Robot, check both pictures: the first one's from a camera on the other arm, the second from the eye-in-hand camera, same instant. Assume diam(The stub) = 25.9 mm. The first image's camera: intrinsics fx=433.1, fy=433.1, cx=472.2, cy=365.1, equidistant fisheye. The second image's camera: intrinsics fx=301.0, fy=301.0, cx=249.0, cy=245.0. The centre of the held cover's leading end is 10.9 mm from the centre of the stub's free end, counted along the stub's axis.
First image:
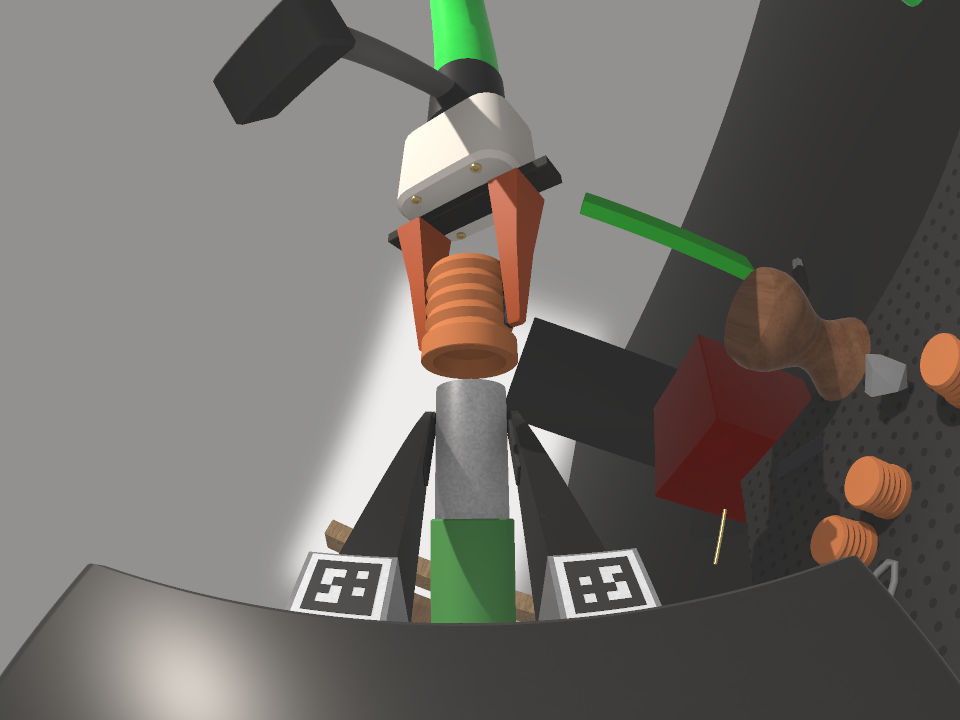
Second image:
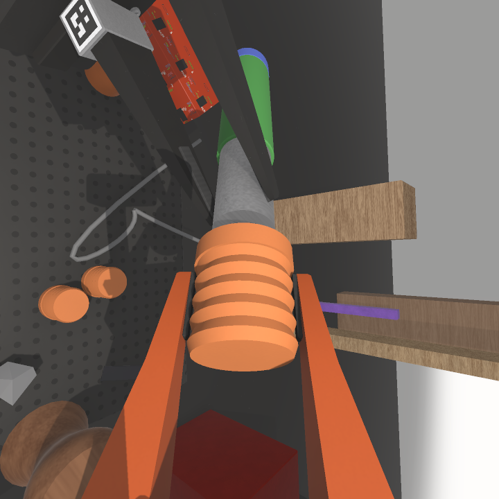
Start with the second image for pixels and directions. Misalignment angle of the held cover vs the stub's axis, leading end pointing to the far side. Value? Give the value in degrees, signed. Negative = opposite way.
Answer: 0

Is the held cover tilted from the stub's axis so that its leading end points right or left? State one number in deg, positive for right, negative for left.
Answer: 0

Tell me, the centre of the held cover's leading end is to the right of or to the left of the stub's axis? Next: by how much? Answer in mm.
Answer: 0.5 mm right

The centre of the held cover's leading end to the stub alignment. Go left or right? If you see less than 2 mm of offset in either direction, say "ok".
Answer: ok
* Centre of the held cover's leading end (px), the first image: (469, 363)
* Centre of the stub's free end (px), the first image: (470, 390)
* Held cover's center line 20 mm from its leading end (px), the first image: (469, 316)
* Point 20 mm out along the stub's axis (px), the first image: (470, 341)
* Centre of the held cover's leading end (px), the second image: (244, 253)
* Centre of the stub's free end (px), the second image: (243, 231)
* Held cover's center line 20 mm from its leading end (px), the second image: (243, 299)
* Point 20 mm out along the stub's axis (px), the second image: (242, 273)
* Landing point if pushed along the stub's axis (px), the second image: (245, 231)
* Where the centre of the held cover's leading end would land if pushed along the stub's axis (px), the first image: (469, 390)
